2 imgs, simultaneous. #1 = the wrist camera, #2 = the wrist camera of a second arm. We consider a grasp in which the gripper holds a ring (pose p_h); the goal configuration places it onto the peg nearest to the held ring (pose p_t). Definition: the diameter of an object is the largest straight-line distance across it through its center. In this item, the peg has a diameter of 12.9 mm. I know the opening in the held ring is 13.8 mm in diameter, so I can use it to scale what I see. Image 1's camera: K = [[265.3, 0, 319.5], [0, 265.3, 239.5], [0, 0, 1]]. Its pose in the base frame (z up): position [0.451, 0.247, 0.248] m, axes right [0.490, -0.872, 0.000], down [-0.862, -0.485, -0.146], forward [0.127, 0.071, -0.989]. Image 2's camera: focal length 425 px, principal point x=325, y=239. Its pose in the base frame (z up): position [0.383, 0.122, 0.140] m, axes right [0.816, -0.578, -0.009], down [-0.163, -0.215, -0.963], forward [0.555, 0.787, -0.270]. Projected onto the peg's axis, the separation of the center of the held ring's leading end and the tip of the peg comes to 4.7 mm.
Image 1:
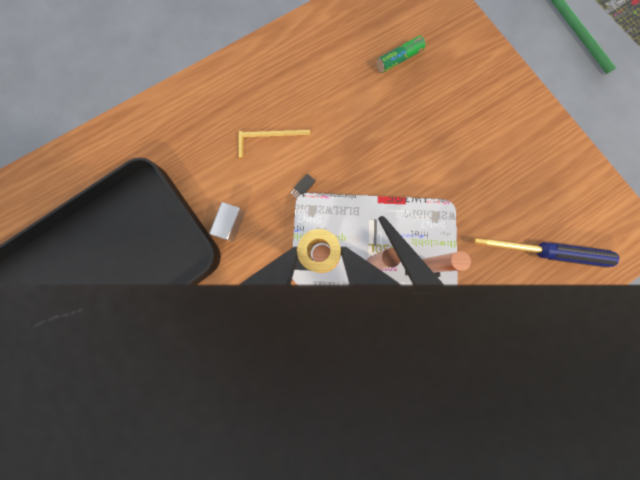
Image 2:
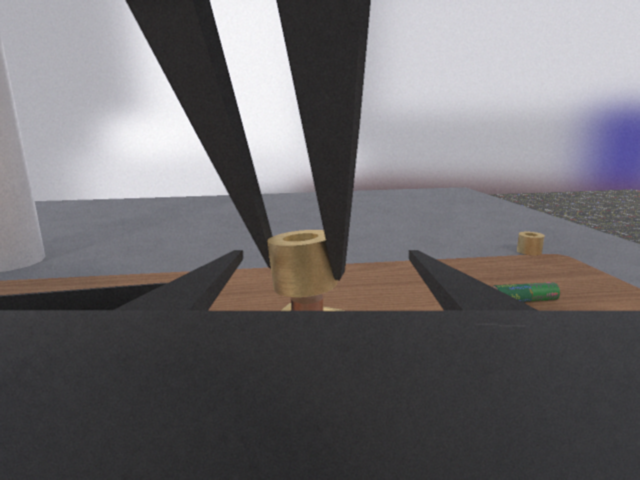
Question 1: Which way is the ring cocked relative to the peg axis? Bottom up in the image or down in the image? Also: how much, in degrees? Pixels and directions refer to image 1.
0°

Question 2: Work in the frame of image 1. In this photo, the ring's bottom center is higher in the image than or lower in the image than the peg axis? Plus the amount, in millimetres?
0.0 mm
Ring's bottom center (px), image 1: x=321, y=253
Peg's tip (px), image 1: x=322, y=254
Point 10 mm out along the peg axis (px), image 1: x=322, y=252
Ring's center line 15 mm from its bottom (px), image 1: x=319, y=251
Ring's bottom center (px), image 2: x=305, y=285
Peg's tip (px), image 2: x=306, y=297
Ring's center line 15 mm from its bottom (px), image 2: x=301, y=248
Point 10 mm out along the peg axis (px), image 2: x=306, y=273
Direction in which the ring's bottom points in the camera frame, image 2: [0.09, 0.97, 0.23]
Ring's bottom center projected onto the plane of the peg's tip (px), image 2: x=305, y=296
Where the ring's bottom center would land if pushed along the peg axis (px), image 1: x=321, y=254

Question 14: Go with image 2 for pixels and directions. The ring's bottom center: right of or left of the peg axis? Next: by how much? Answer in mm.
Left, 0.4 mm
